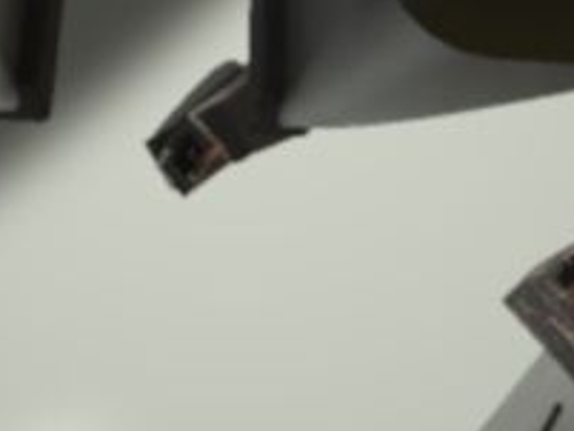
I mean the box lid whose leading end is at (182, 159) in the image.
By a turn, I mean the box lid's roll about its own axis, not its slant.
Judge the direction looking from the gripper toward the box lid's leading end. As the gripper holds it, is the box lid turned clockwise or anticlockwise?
Clockwise
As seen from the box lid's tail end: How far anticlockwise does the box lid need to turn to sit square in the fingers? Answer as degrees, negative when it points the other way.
21
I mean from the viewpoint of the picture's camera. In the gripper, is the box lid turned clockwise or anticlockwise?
Anticlockwise
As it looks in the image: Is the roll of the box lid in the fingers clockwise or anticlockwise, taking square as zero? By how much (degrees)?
Anticlockwise, 21°
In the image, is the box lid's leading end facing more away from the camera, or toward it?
Toward
